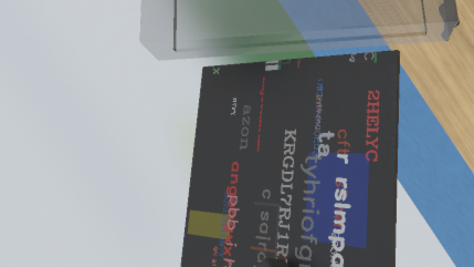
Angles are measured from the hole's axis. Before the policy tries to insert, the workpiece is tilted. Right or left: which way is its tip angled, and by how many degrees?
Right, 7 degrees

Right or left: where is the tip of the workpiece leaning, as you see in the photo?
right

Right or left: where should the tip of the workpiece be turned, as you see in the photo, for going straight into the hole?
left

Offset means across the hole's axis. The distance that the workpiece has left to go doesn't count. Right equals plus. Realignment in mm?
2.3 mm

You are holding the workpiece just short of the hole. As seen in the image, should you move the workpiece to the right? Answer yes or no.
Yes

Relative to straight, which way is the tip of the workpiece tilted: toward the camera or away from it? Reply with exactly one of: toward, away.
toward
